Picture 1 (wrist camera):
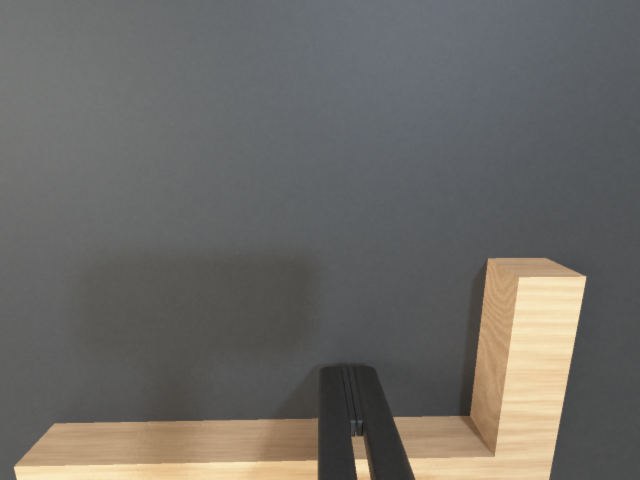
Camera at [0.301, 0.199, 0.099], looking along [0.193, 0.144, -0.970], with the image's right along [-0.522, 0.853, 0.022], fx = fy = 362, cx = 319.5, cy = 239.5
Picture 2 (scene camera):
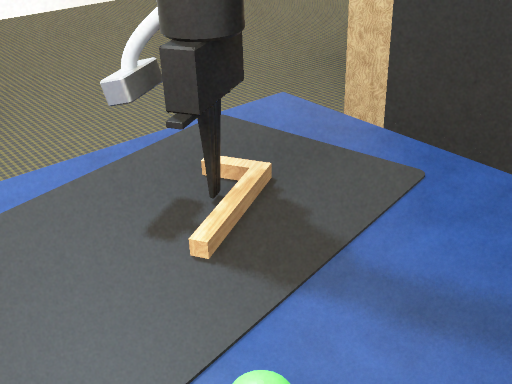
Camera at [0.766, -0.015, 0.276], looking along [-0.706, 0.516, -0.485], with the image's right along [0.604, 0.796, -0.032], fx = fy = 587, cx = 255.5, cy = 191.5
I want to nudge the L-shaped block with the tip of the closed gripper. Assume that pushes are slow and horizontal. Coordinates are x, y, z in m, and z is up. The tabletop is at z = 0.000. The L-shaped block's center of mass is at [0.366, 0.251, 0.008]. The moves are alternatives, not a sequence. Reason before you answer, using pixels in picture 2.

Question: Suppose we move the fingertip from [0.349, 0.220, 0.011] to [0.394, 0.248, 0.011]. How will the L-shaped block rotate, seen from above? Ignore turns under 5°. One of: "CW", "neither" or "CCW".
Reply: Center of mass: [233, 194]
Path: [194, 195] to [248, 204]
Looking along the push, its line passes 0.017 m right of the center of mass.
Pushing on the right turns it counterclockwise.
Answer: CCW

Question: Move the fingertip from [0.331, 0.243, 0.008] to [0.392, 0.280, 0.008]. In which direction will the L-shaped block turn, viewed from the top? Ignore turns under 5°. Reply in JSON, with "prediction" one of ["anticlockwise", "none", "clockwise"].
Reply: Center of mass: [233, 194]
Path: [205, 183] to [274, 194]
Looking along the push, its line passes 0.011 m left of the center of mass.
Pushing on the left turns it clockwise.
Answer: {"prediction": "clockwise"}

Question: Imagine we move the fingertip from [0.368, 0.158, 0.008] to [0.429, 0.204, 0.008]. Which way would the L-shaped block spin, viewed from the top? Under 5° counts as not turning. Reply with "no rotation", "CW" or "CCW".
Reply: Center of mass: [233, 194]
Path: [145, 229] to [231, 240]
Looking along the push, its line passes 0.076 m right of the center of mass.
Pushing on the right turns it counterclockwise.
Answer: CCW

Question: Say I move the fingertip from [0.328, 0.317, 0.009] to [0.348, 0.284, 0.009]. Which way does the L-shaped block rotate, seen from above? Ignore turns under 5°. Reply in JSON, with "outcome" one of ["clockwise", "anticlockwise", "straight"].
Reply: Center of mass: [233, 194]
Path: [263, 159] to [249, 176]
Looking along the push, its line passes 0.002 m left of the center of mass.
That leaves almost no lever to turn it.
Answer: {"outcome": "straight"}

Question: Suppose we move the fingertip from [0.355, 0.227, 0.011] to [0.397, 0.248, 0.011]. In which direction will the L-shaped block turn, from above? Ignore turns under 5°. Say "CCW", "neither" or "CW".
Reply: Center of mass: [233, 194]
Path: [204, 195] to [250, 205]
Looking along the push, its line passes 0.017 m right of the center of mass.
Pushing on the right turns it counterclockwise.
Answer: CCW

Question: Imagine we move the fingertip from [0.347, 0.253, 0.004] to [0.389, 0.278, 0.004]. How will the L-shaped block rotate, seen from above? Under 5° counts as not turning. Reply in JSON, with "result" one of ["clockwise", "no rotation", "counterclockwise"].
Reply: Center of mass: [233, 194]
Path: [223, 189] to [271, 197]
Looking along the push, its line passes 0.011 m left of the center of mass.
Pushing on the left turns it clockwise.
Answer: {"result": "clockwise"}
